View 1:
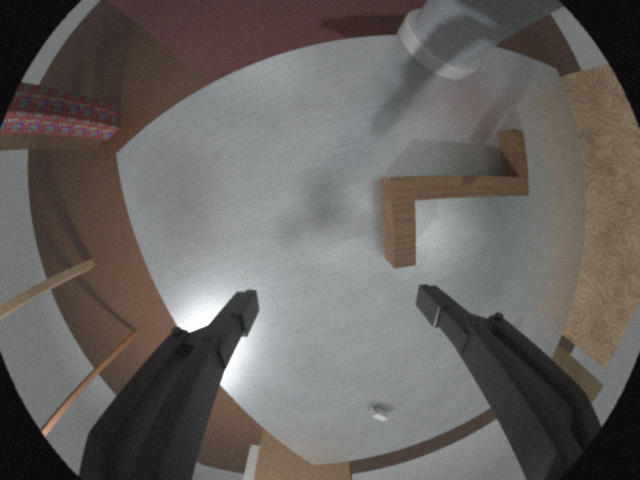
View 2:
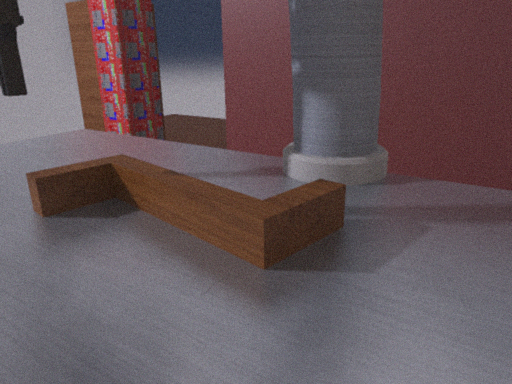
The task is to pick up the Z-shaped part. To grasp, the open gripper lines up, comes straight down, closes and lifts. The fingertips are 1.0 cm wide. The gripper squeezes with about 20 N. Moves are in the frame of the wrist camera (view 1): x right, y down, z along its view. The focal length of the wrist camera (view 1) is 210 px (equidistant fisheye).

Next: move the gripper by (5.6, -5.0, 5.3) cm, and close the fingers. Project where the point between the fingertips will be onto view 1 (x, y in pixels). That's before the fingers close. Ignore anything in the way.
(402, 215)

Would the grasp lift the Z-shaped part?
Yes.
